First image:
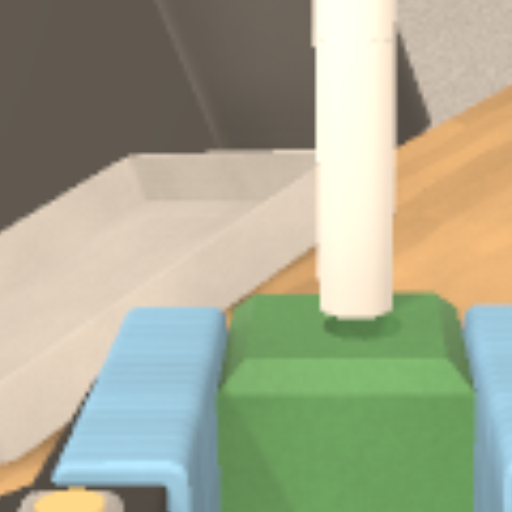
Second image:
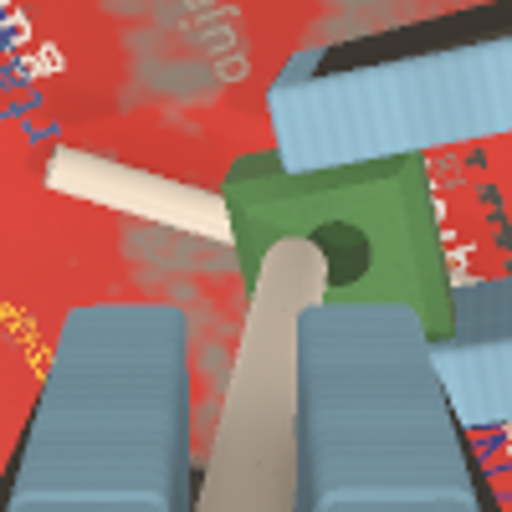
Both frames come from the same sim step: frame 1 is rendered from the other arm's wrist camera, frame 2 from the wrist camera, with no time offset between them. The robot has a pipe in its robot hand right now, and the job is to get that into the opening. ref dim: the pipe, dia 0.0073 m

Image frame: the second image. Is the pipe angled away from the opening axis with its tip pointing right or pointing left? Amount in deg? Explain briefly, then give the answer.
Tip at x=294, y=268
50 mm back along its center line: x=260, y=435
If it were straight, that would be at x=247, y=435
The difference has a component of 12.6 px right
At about 11.67 px/mm, that's 12.6 / 11.67 = 1.1 mm
Its tail end leans asin(1.1 / 50) = 1° that way, so its tip points left
Final answer: Left, 1°
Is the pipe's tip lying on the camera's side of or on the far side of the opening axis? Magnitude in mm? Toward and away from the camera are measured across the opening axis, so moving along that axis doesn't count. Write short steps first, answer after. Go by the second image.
The second image: tip at x=294, y=268, opening at x=337, y=253
The first image: tip at x=356, y=304, opening at x=363, y=325
Let g be the gap along the axis, d the offset away from the second image's camera, and s the offset to the right in the second image
s ≈ -4.4 mm
In the second image it looks 2.5 mm out along the axis: 0.29 g + 0.96 d + 0.04 s = 2.5
In the first image it looks 2.0 mm out along the axis: 0.93 g + 0.15 d - 0.32 s = 2.0
Solving: g = 0.2 mm, d = 2.7 mm
Final answer: Far side, 2.7 mm
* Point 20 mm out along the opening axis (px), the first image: x=362, y=119
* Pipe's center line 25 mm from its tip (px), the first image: x=354, y=52
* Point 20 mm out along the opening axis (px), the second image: x=326, y=309
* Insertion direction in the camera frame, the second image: [0.12, -0.32, 0.94]
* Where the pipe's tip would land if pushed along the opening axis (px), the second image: x=294, y=267
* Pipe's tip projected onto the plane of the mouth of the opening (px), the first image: x=356, y=307
